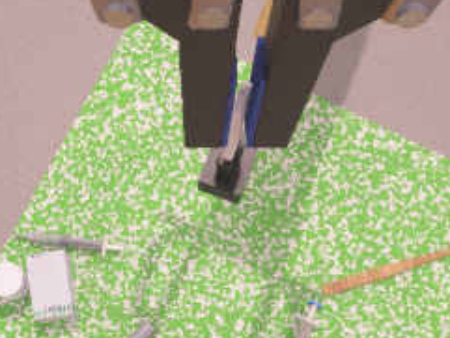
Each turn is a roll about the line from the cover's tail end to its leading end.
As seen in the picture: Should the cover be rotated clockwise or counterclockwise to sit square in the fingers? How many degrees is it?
22° counterclockwise
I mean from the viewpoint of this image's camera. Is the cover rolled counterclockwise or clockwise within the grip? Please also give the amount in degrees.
22° clockwise
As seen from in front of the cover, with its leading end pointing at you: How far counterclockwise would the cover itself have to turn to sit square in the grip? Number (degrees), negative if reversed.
-22
